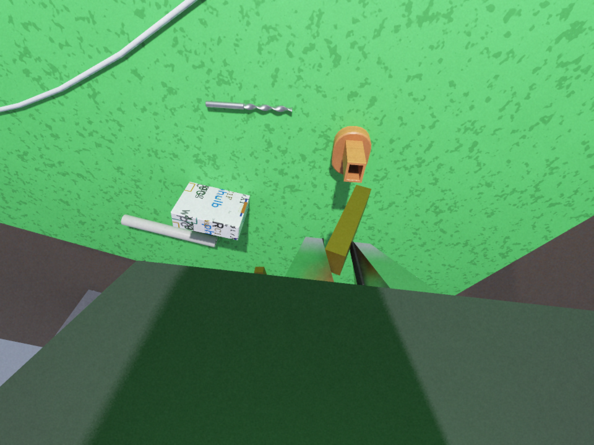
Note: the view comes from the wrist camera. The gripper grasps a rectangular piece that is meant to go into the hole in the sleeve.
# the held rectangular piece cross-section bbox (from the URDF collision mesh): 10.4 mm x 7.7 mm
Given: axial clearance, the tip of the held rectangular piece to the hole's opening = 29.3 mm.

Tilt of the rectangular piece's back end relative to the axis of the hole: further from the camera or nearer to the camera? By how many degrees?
12° nearer
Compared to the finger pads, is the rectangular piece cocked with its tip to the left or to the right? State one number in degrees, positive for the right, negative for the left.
+18
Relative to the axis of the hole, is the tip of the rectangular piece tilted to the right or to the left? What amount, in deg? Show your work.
Tip at (361, 195)
50 mm back along its center line: (333, 260)
If it were straight, that would be at (372, 279)
The difference has a component of 35.8 px to the left
At about 2.74 px/mm, that's 35.8 / 2.74 = 13.1 mm
Its back end leans asin(13.1 / 50) = 15° that way, so its tip points to the right
Answer: 15° right
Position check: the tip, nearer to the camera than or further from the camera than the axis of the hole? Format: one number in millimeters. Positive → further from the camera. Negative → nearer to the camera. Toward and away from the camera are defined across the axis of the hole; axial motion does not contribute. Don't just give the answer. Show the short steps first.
Tip at (361, 195), hole at (354, 172)
Gap along the axis ≈ 29.3 mm
Pushed straight in, it lands at (357, 163)
Its miss has a component of 8.5 px nearer to the camera
Scale that way ≈ 1.42 px/mm
Offset = 8.5 / 1.42 = 6.0 mm
Answer: -6.0
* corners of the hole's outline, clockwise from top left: (349, 164), (363, 165), (359, 180), (346, 179)
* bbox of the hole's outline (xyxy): [346, 164, 363, 180]
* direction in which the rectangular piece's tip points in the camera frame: [0.39, -0.56, 0.74]
